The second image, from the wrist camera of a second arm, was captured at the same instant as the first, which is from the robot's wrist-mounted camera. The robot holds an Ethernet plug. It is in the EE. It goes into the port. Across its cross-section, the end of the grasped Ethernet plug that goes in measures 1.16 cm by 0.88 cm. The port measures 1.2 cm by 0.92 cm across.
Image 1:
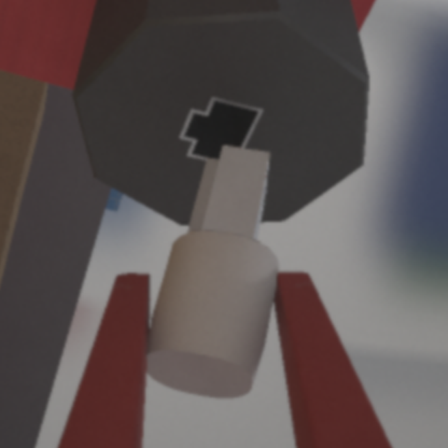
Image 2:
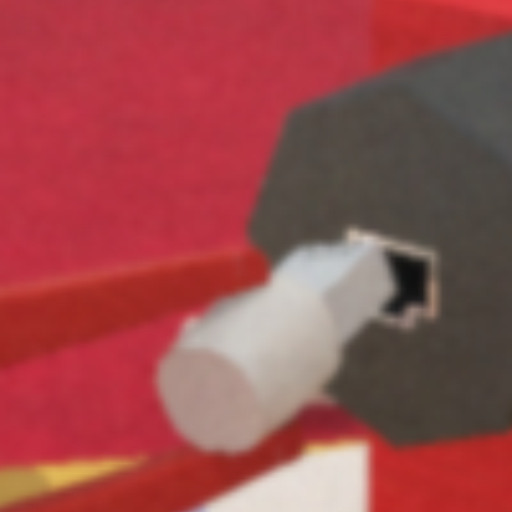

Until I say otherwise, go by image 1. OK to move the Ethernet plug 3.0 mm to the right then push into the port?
Not yet. That move goes the wrong way. Swing the Ethernet plug's back end 10 degrees to the right and 4 degrees toward the viewer, pivoting on its tip. Twist it 17 degrees clockwise, as seen from its back end. Move the Ethernet plug 3.0 mm to the left. Then slide it straight in.
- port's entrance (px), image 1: (224, 133)
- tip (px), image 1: (244, 173)
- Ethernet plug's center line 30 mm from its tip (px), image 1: (201, 359)
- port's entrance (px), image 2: (391, 273)
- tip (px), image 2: (348, 268)
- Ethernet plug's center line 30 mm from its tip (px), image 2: (220, 390)
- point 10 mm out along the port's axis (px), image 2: (343, 298)
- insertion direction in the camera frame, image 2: [0.58, -0.42, 0.70]
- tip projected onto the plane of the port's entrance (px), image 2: (387, 249)
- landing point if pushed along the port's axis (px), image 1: (244, 134)
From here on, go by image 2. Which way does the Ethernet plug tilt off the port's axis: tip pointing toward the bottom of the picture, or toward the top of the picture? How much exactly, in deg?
up, 11 degrees
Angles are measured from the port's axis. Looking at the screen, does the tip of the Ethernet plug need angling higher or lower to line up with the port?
Lower
